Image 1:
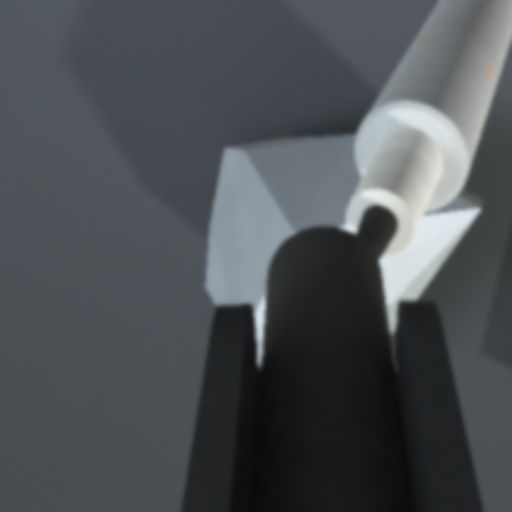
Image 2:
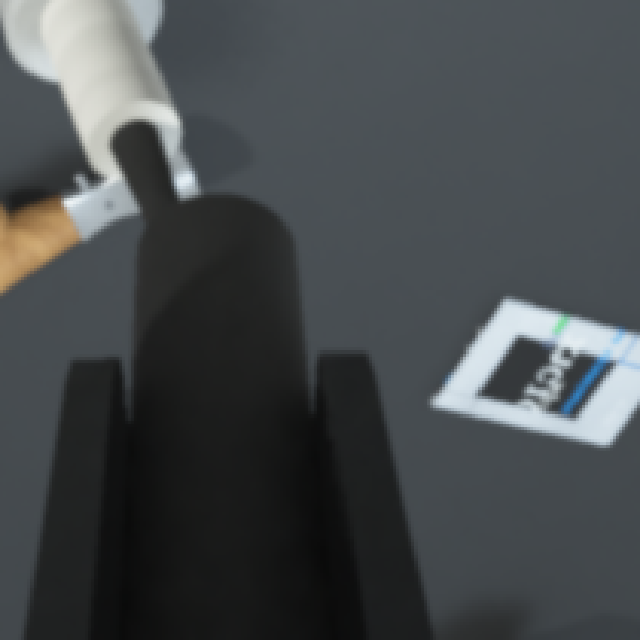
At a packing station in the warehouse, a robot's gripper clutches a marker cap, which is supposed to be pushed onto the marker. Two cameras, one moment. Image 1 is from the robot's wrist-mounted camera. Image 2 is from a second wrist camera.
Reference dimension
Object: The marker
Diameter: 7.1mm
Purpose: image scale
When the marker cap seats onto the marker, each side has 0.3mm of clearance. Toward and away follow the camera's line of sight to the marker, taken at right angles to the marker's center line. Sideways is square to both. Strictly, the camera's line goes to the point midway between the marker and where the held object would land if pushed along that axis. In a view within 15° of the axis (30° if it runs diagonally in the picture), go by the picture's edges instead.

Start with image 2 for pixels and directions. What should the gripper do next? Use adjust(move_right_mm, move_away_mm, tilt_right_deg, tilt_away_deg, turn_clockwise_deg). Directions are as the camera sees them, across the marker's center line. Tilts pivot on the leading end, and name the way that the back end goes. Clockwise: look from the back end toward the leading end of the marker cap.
adjust(-2.0, -0.9, 15, 6, 0)
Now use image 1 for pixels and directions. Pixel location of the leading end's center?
(324, 278)
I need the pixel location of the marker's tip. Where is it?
(354, 276)
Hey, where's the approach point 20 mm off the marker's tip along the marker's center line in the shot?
(280, 435)
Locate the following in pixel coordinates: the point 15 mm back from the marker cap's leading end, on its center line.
(328, 400)
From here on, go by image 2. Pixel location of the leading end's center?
(216, 254)
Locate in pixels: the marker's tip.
(174, 241)
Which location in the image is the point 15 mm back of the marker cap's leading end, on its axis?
(222, 470)
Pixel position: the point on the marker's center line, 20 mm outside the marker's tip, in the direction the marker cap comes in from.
(291, 534)
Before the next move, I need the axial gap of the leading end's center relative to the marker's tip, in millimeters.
1.4
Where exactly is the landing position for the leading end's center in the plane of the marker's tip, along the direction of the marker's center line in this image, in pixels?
(209, 237)
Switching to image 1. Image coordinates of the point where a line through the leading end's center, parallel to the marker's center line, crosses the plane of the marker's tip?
(329, 269)
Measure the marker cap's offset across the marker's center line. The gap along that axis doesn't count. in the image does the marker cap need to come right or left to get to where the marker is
right
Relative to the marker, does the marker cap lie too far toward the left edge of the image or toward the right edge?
It lies too far toward the left edge.
